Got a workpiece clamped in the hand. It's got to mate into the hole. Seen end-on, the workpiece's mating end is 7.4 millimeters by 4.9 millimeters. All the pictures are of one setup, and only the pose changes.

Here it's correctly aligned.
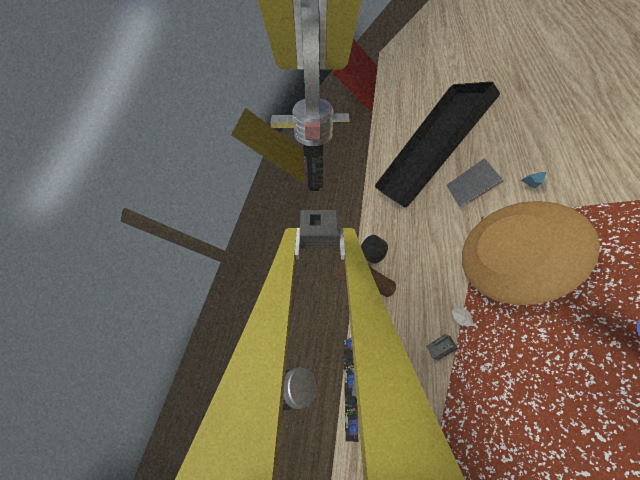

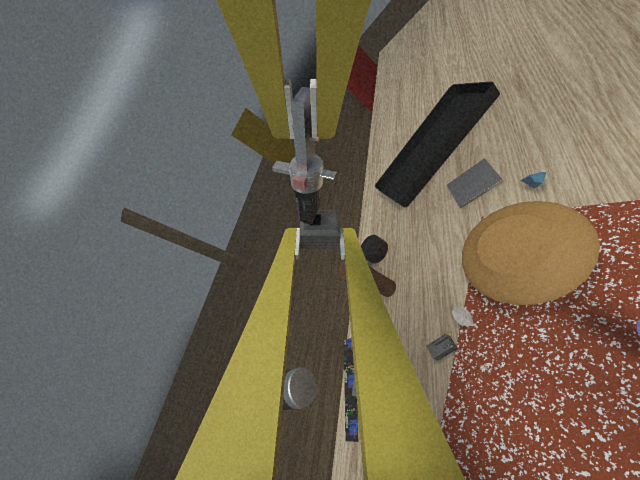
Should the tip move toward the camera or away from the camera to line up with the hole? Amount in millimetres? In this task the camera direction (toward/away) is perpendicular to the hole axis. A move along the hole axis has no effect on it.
Away, 0.6 mm

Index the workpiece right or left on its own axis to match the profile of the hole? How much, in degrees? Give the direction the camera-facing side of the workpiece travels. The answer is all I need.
Right, 17 deg

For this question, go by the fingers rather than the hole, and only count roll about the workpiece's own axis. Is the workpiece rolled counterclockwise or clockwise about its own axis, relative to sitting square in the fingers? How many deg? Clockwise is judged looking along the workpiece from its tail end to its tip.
Clockwise, 17 deg

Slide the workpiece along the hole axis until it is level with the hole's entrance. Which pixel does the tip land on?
(309, 220)

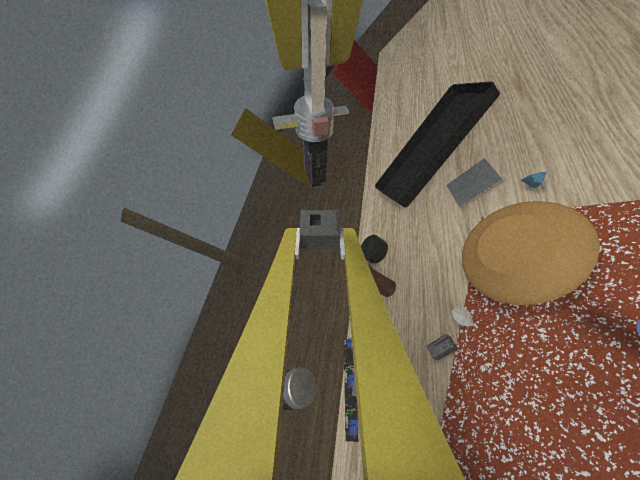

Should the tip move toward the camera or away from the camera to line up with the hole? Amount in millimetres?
Toward, 3.9 mm

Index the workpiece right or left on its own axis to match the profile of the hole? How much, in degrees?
Left, 15 deg

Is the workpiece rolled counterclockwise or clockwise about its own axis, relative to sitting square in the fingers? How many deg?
0 deg

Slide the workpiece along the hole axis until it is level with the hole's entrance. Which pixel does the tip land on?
(315, 214)

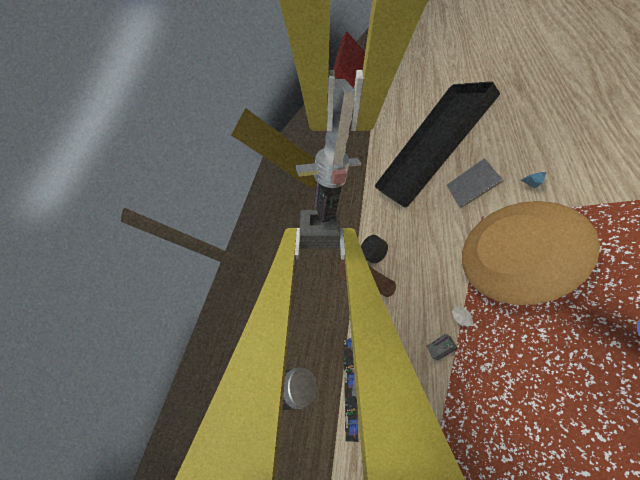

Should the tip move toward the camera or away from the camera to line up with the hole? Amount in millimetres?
Away, 1.1 mm

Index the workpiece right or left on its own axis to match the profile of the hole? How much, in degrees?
Left, 17 deg

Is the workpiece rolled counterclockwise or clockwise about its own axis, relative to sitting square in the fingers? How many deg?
Counterclockwise, 18 deg

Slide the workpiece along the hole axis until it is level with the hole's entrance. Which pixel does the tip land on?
(323, 221)

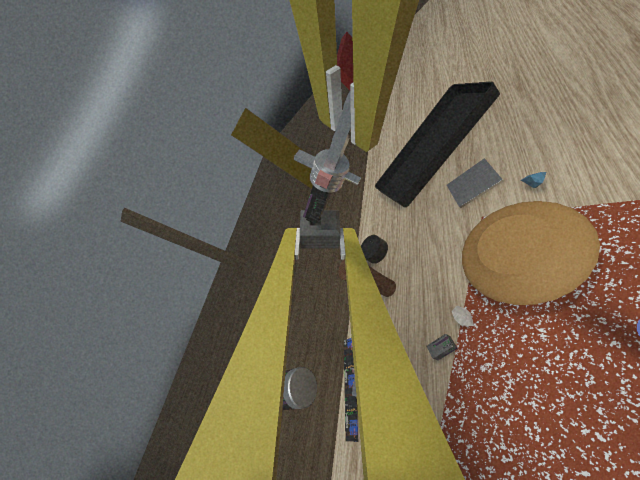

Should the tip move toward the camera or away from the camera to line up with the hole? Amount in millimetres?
Away, 4.8 mm

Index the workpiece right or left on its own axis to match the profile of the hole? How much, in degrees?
Right, 22 deg

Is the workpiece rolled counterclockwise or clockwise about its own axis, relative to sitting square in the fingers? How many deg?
Counterclockwise, 30 deg

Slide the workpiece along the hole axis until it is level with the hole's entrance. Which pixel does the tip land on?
(312, 226)

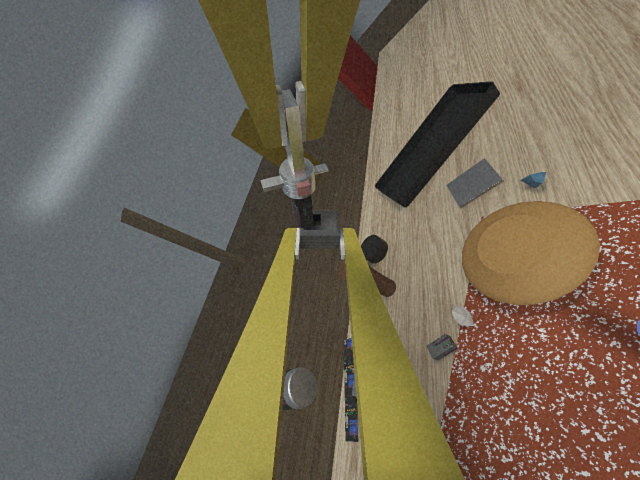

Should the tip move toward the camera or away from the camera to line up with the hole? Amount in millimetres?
Away, 4.6 mm

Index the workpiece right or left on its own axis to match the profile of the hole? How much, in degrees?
Left, 19 deg

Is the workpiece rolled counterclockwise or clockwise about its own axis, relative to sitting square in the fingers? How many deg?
0 deg

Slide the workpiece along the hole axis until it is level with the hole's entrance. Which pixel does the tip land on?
(303, 226)

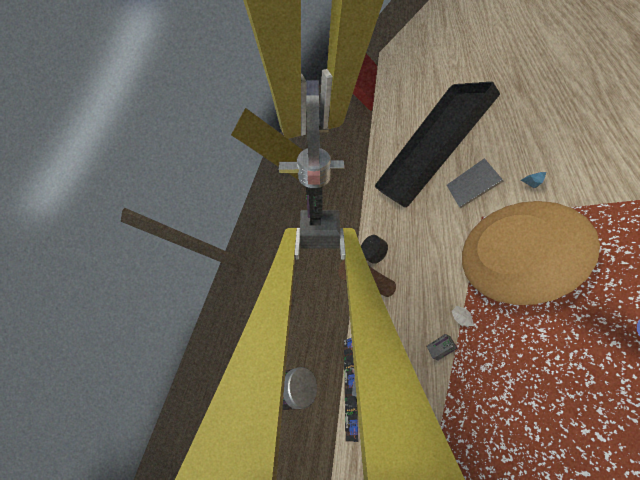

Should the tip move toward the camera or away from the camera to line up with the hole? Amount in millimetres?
Toward, 1.4 mm

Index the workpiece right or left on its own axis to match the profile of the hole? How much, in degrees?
0 deg

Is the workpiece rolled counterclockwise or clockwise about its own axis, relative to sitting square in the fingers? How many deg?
Clockwise, 22 deg

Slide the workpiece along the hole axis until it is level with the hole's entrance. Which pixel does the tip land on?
(315, 217)

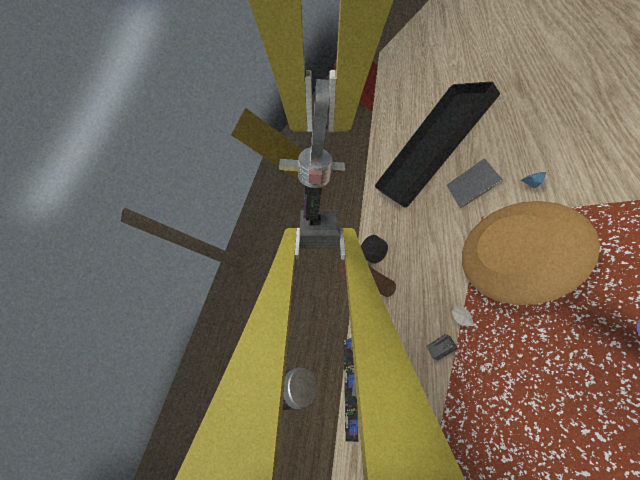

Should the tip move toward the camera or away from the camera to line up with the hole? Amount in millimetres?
Toward, 0.2 mm

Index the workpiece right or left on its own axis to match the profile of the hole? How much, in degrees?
0 deg

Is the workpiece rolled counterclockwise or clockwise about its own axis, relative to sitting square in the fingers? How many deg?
0 deg

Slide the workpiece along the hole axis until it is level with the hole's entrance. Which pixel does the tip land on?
(310, 219)
